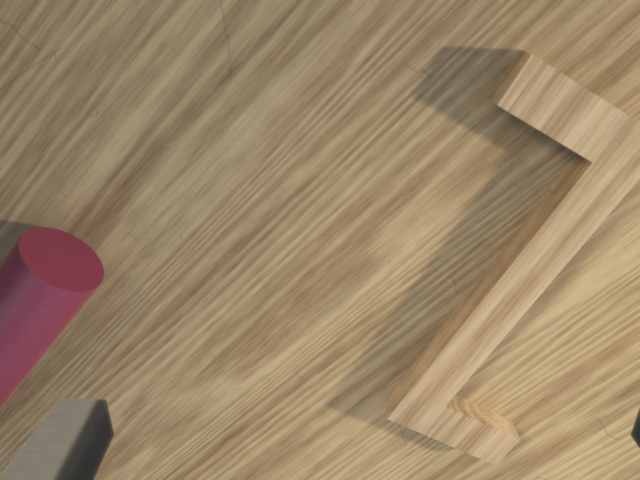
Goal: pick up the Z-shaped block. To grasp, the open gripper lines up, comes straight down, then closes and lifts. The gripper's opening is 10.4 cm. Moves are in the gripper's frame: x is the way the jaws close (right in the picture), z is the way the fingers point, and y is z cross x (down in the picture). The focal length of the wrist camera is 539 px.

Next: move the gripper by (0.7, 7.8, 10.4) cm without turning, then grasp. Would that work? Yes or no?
Yes
